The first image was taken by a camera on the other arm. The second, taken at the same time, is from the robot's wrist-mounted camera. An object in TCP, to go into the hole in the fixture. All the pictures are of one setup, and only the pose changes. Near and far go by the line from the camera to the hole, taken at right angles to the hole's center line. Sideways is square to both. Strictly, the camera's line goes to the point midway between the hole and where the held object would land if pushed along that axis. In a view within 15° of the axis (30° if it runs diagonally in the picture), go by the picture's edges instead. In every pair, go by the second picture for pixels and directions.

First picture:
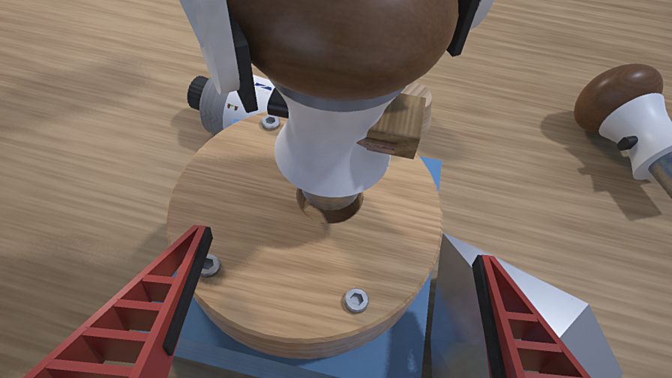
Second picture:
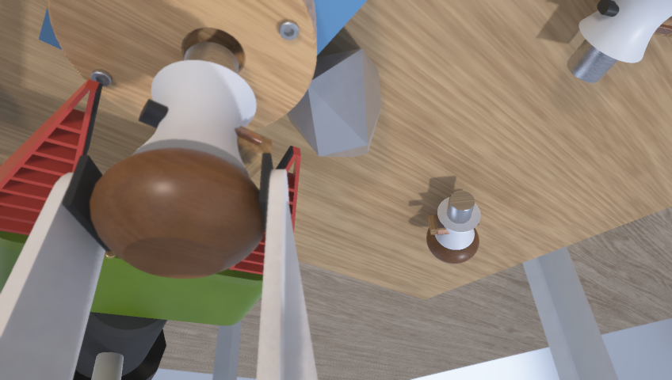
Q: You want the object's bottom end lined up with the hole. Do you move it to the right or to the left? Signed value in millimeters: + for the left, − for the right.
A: 0.0
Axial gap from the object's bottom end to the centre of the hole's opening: 4.4 mm

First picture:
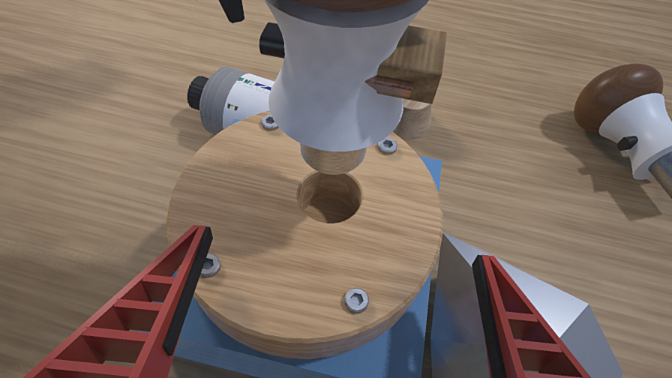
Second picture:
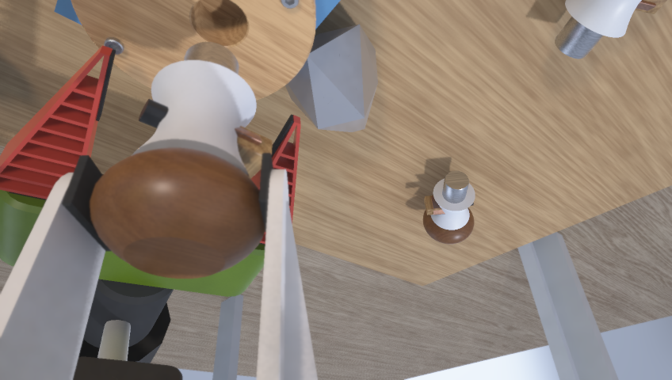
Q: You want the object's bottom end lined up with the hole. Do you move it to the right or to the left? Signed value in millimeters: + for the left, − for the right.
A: +0.1
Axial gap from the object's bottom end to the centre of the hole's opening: 22.2 mm
